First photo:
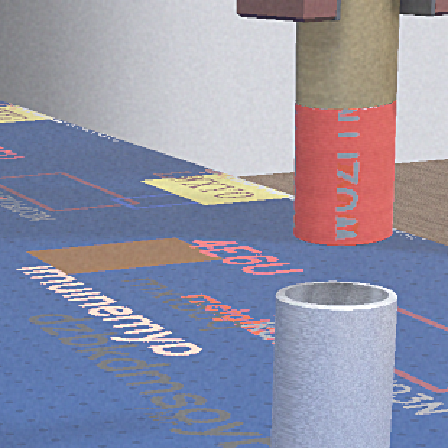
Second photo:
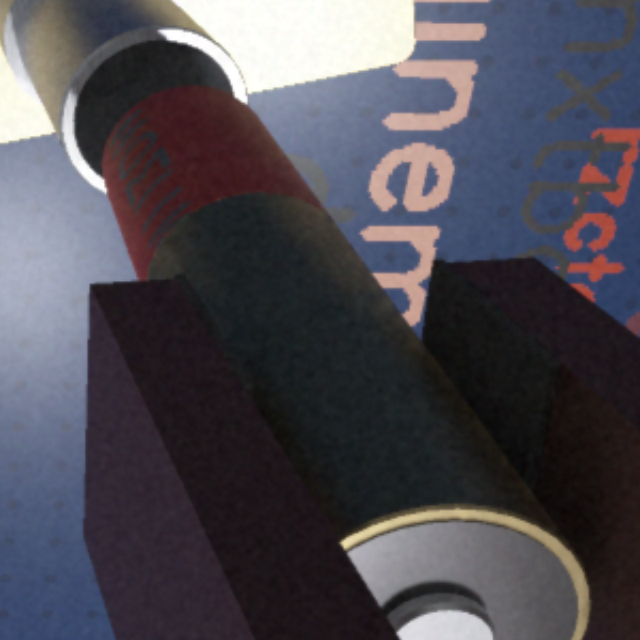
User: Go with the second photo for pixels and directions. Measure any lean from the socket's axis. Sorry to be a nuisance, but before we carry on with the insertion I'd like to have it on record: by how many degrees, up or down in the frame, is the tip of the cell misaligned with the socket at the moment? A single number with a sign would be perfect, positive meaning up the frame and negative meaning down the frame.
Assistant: +3°

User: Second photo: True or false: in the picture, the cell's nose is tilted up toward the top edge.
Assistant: True

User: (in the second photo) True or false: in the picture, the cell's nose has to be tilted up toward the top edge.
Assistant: False

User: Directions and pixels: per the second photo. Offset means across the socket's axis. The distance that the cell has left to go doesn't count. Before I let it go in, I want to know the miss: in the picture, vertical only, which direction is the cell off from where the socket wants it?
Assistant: Down

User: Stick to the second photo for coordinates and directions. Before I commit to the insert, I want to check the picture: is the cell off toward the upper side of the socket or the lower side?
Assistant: It's off toward the lower side in the picture.

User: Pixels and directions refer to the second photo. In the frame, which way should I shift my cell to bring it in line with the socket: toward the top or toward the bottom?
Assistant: top

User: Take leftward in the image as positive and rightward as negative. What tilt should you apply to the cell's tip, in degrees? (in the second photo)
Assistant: 3°
